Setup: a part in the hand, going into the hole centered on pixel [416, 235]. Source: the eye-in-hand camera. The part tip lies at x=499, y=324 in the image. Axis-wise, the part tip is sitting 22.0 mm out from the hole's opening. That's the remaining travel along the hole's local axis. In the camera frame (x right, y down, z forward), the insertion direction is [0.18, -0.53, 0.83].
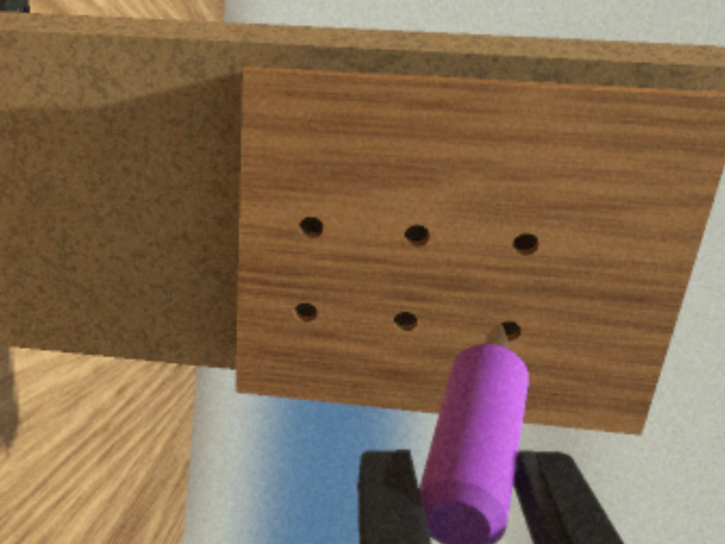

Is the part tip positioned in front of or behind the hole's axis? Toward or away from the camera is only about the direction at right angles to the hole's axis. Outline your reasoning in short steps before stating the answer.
Leading end at x=499, y=324, hole at x=416, y=235
Gap along the axis ≈ 22.0 mm
Pushed straight in, it lands at x=490, y=262
Its miss has a component of 33.6 px away from the viewer
Scale that way ≈ 4.22 px/mm
Offset = 33.6 / 4.22 = 8.0 mm
Answer: behind

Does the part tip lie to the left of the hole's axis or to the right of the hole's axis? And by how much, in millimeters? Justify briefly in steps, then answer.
Leading end at x=499, y=324, hole at x=416, y=235
Gap along the axis ≈ 22.0 mm
Pushed straight in, it lands at x=490, y=262
Its miss has a component of 70.6 px to the right
Scale that way ≈ 5.09 px/mm
Offset = 70.6 / 5.09 = 13.9 mm
Answer: right, 13.9 mm

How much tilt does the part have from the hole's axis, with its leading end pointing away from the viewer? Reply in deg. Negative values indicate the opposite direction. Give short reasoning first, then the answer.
If it were straight, the part would be seen about 35° from end-on
It's seen about 31° from end-on
Its back end leans 35 - 31 = 4° toward the viewer, so its leading end points away from the viewer
Answer: +4

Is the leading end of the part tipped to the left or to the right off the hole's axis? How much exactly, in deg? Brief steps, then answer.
Leading end at x=499, y=324
50 mm back along its center line: x=463, y=498
If it were straight, that would be at x=530, y=523
The difference has a component of 64.4 px to the left
At about 7.22 px/mm, that's 64.4 / 7.22 = 8.9 mm
Its back end leans asin(8.9 / 50) = 10° that way, so its leading end points to the right
Answer: right, 10°

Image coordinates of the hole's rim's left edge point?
x=404, y=237

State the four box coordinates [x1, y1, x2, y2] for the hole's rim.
[403, 224, 429, 246]

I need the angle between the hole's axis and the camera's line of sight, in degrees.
30°

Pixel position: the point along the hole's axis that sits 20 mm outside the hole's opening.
x=418, y=289

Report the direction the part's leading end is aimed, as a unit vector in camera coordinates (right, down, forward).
[0.36, -0.46, 0.81]
